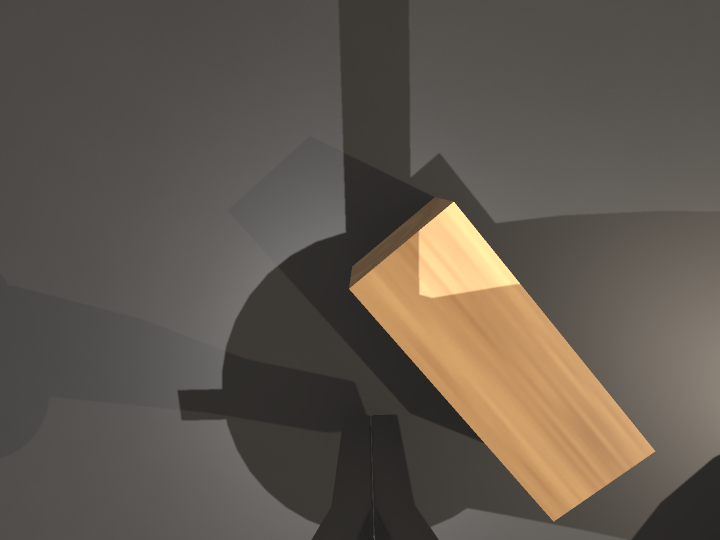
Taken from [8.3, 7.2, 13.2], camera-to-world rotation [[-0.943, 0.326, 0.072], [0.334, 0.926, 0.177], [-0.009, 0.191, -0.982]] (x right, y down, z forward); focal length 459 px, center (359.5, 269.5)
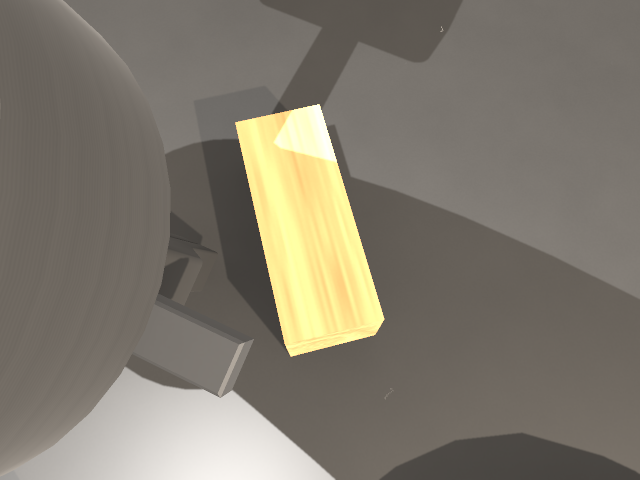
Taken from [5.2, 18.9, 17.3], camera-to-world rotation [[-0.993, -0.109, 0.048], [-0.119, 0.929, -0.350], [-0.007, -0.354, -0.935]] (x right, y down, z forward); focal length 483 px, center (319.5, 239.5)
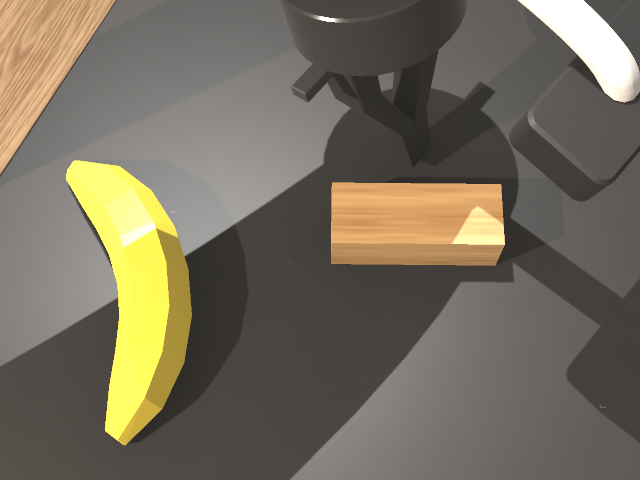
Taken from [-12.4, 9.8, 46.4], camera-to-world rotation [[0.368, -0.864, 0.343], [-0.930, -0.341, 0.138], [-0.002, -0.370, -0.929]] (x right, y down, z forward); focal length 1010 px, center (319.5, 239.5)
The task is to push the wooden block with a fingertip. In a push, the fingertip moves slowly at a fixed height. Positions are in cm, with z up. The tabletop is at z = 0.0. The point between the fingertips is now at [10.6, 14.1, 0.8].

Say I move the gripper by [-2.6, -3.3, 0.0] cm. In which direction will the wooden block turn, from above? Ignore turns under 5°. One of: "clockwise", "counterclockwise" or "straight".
clockwise
